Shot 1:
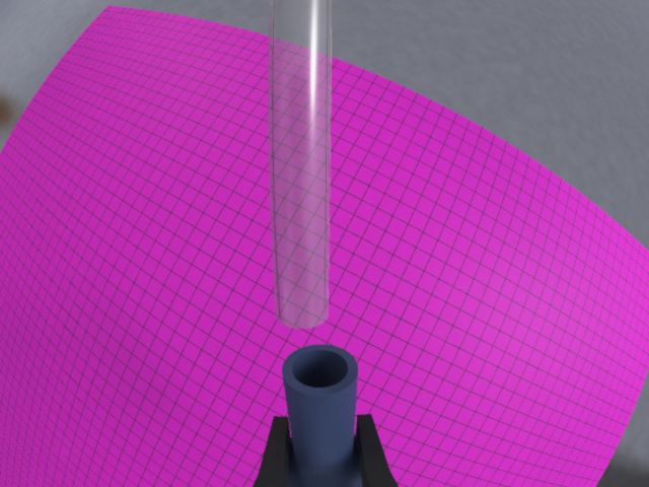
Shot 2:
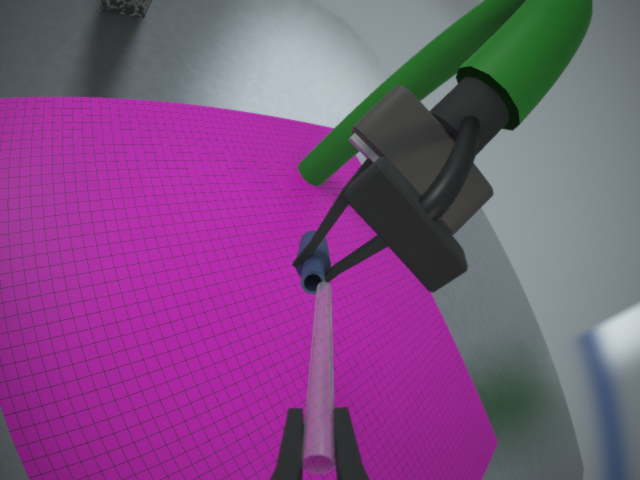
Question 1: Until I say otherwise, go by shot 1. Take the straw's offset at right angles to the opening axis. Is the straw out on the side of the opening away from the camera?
No
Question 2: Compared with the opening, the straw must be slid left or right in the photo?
Right
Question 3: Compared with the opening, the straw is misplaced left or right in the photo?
Left
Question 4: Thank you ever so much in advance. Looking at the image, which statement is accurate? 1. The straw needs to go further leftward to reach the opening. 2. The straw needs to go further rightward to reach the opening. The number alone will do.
2
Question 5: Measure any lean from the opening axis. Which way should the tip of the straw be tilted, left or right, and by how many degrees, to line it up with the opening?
Right, 1.7 degrees
